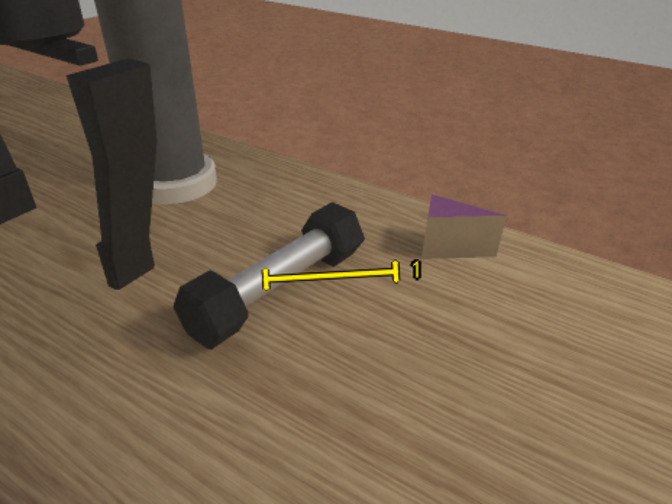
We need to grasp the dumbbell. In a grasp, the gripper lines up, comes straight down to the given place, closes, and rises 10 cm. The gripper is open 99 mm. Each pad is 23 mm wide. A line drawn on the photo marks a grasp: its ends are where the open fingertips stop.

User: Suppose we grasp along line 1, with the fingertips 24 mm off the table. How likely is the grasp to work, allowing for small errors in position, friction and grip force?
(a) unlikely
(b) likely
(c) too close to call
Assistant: a
